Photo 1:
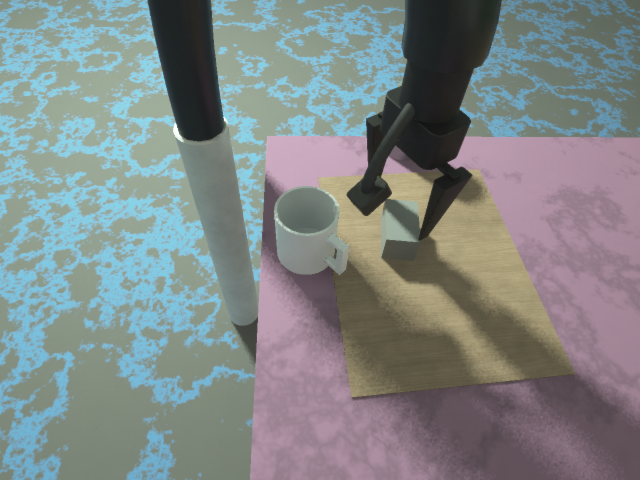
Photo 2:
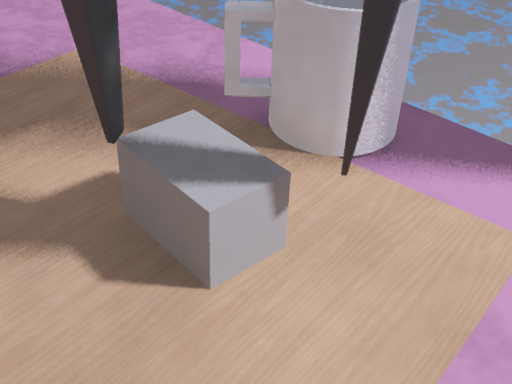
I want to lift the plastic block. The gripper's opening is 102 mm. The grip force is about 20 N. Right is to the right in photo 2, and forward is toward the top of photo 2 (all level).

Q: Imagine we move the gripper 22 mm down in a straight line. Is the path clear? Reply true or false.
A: false
